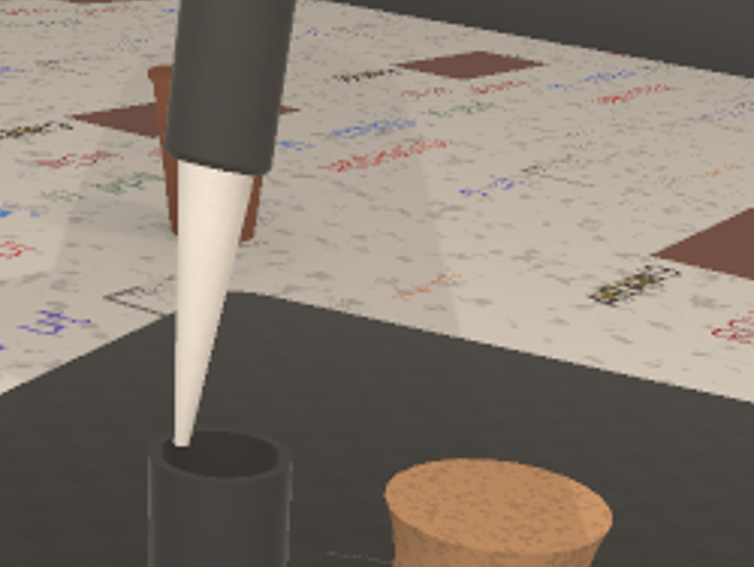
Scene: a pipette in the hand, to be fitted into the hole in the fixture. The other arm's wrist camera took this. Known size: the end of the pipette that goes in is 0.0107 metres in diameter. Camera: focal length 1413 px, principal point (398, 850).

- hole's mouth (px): (220, 453)
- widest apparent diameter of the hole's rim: 121 px
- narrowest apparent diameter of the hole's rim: 46 px
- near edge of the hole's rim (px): (220, 477)
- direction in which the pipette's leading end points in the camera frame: [-0.20, 0.86, 0.47]
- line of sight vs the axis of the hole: 68°
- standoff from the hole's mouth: 1.4 mm
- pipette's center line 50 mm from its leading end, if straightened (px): (181, 75)
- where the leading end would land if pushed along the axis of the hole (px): (181, 454)
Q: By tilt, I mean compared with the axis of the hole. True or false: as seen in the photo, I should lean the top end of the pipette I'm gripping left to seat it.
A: True
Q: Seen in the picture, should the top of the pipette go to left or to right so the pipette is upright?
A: left
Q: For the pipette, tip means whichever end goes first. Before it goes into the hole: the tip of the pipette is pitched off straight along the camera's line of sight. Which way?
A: Toward the lens
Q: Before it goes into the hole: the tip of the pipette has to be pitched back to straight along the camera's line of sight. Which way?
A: Away from the lens
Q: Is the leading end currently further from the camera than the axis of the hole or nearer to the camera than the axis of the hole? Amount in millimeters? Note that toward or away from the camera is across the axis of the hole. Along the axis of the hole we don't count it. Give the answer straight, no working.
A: nearer, 0.9 mm
